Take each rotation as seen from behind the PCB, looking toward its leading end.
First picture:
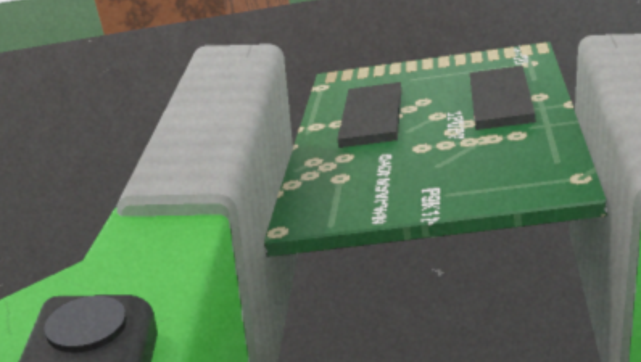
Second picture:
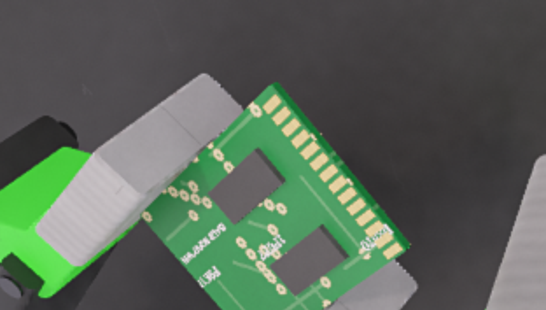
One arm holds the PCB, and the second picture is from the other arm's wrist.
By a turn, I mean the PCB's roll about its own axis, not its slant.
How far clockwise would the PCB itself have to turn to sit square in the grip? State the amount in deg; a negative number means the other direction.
7
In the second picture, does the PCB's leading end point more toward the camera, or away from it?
toward
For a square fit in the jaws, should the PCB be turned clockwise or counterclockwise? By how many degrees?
clockwise, 7°
